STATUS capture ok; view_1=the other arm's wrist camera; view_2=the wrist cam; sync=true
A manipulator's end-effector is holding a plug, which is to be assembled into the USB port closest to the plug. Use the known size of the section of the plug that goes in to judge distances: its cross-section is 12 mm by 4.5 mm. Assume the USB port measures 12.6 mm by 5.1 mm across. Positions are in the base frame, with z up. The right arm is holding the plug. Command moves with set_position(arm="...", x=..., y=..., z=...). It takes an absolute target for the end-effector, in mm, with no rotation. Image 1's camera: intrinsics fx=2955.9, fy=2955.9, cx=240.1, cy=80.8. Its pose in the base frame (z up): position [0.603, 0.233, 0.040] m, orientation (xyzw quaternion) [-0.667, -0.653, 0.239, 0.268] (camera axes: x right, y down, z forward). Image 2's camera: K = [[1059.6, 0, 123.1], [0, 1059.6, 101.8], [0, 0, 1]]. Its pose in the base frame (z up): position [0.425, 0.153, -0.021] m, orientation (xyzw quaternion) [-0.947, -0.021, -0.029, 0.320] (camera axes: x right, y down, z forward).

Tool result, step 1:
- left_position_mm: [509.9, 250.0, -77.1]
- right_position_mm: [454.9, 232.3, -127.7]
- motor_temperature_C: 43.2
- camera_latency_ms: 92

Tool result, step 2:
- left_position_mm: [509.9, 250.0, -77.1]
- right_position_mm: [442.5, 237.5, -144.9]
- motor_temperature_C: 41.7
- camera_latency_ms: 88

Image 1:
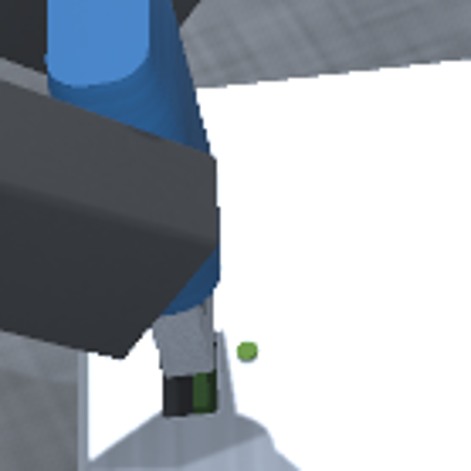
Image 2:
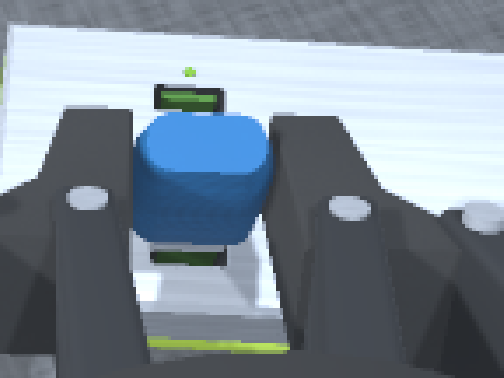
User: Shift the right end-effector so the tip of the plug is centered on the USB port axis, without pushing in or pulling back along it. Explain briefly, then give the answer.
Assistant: Now at [442.5, 237.5, -144.9]
Move by [1.0, -0.6, -0.1]
x: 442.5 + 1.0 = 443.5
y: 237.5 - 0.6 = 236.9
z: -144.9 - 0.1 = -145.0
=> set_position(arm="right", x=443.5, y=236.9, z=-145.0)
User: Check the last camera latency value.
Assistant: 88 ms
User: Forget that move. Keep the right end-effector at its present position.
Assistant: set_position(arm="right", x=442.5, y=237.5, z=-144.9)
